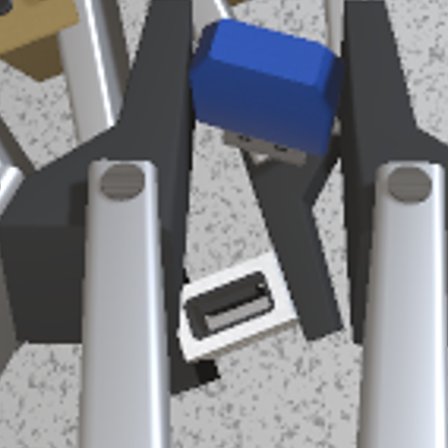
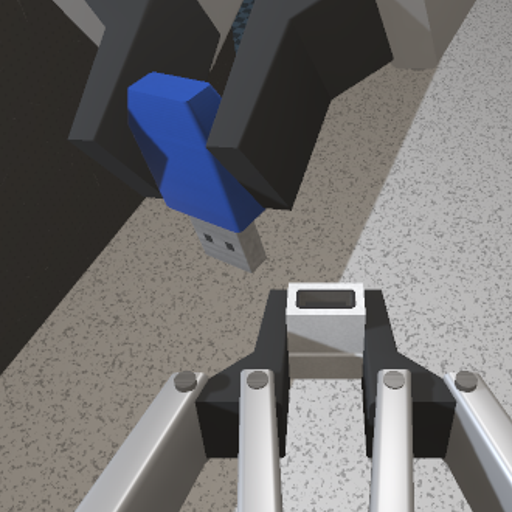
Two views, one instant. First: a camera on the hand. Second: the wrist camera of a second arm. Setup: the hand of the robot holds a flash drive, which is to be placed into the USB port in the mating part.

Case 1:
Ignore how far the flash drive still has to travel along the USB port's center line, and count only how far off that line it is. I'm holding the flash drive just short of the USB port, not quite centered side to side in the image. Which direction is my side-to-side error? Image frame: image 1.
Rightward.
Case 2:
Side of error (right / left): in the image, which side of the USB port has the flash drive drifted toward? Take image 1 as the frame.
Right
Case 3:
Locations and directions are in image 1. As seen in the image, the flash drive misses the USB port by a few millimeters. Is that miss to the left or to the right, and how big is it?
To the right, 9.9 mm
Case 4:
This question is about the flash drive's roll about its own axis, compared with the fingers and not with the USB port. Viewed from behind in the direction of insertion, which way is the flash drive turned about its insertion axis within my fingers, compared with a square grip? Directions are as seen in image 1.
Clockwise
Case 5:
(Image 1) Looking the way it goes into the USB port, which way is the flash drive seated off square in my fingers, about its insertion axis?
Clockwise
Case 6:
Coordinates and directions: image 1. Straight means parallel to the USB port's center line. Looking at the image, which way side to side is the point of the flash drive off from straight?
Left
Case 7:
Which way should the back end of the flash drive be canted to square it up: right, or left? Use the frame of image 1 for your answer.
It should be canted left.
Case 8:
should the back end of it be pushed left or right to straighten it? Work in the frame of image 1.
left
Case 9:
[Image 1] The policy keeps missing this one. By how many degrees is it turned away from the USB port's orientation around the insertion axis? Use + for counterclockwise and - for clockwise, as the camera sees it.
-35°
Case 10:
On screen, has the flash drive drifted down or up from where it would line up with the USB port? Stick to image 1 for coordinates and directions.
Up
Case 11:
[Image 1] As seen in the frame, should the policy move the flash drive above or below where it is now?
Below
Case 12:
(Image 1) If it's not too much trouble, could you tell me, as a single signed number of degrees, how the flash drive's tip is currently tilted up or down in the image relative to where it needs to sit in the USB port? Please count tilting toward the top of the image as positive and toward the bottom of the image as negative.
-8°
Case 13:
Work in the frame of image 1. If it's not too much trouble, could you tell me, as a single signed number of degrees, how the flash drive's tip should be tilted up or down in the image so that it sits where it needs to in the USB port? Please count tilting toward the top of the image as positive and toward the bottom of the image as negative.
+8°
